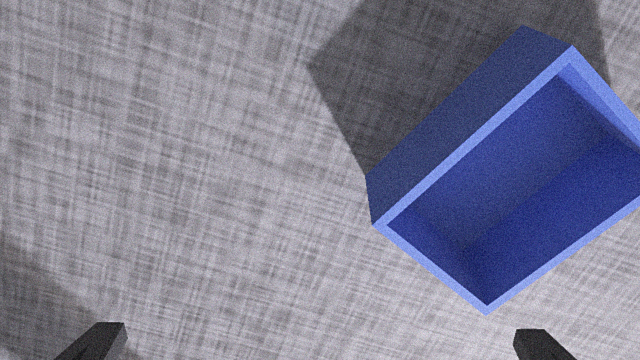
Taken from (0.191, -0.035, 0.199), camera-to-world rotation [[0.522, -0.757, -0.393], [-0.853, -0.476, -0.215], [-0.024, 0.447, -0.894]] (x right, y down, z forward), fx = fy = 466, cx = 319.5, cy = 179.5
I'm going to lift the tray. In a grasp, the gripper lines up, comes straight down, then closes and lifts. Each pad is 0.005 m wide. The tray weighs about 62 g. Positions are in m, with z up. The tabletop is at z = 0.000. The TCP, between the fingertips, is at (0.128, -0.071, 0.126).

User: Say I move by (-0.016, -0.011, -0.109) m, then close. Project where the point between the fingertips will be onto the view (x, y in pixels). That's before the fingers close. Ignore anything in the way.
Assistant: (326, 180)

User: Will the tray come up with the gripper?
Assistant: Yes

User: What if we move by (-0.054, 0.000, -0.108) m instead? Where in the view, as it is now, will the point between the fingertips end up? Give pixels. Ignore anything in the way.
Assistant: (263, 233)
